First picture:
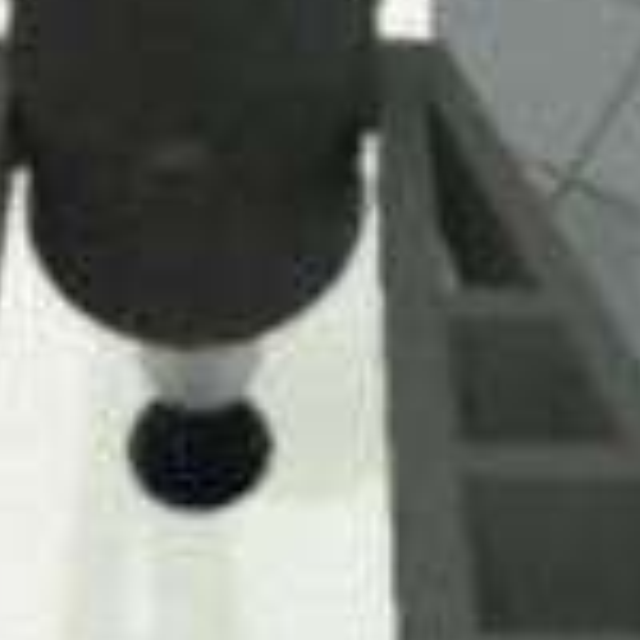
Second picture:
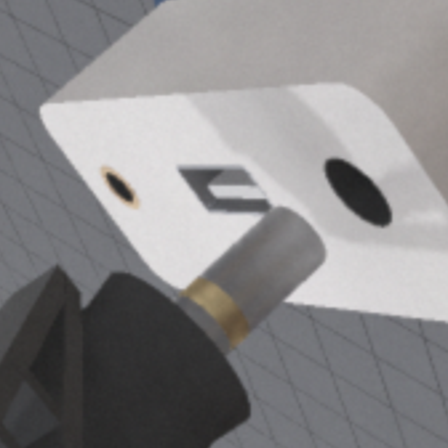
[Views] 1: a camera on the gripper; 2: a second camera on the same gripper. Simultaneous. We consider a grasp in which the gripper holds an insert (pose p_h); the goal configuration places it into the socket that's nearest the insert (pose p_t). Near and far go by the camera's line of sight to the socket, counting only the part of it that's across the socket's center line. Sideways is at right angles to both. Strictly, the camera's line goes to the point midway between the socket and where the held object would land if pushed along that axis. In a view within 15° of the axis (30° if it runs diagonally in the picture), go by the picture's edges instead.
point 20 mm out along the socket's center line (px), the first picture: (189, 215)
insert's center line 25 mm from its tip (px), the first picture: (189, 37)
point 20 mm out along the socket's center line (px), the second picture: (173, 367)
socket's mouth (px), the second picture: (357, 192)
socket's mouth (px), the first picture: (199, 447)
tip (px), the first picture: (200, 356)
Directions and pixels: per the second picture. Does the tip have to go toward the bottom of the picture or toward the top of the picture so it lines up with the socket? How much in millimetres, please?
down, 0.7 mm
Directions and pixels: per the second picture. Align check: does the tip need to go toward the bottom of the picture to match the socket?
yes
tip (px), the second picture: (300, 233)
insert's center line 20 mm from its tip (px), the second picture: (112, 409)
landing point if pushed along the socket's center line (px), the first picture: (202, 410)
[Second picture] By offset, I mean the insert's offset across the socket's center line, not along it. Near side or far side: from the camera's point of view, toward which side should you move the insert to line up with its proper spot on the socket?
Near side
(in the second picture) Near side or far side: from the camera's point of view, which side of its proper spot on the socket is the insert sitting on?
Far side
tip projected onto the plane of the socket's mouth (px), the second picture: (344, 192)
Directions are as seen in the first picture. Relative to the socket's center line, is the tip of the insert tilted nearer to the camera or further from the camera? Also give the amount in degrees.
nearer, 0.2 degrees
